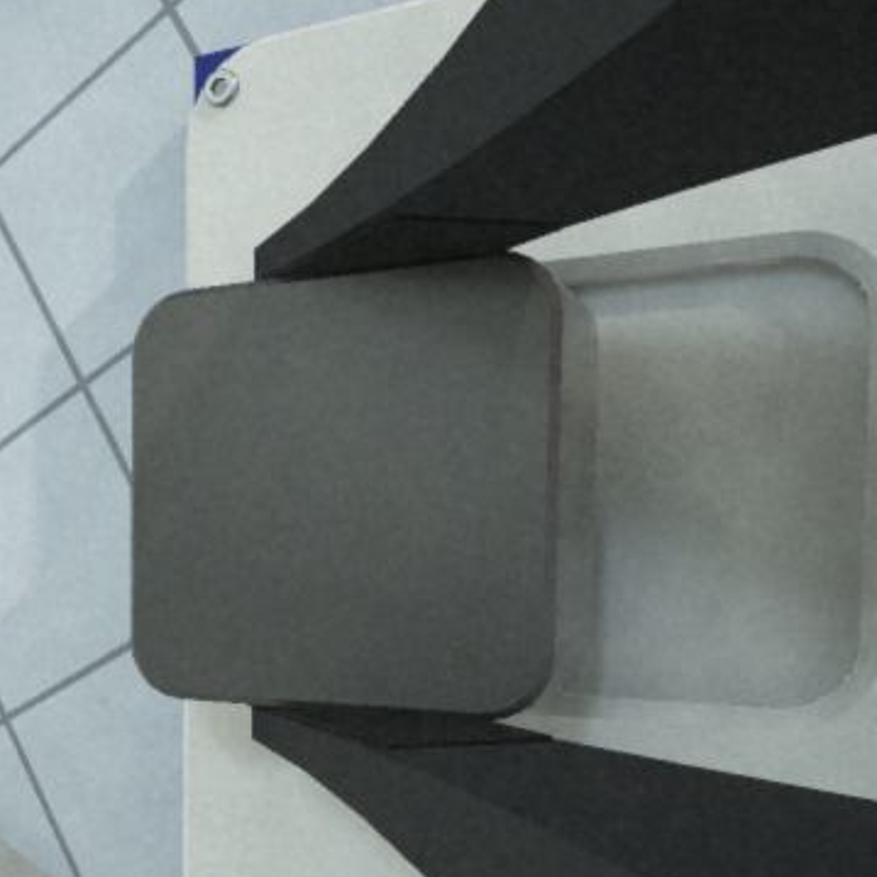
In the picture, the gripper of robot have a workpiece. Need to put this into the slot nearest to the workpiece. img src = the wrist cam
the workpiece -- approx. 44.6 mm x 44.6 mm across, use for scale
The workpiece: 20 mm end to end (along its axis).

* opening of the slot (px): [607, 488]
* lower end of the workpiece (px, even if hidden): [384, 499]
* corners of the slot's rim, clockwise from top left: [396, 296], [873, 242], [857, 715], [391, 687]
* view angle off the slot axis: 9 degrees
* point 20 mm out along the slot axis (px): [570, 481]
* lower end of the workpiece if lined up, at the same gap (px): [602, 487]
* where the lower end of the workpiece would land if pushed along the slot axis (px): [391, 500]

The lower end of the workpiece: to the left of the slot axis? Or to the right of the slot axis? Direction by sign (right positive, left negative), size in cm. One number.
-2.29

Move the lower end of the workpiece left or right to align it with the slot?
right

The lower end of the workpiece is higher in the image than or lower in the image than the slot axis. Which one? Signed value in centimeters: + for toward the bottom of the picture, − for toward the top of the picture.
0.09

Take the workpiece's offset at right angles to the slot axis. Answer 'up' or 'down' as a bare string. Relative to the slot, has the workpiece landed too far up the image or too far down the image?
down

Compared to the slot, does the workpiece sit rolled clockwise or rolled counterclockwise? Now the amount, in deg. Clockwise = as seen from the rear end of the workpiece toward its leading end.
0 degrees
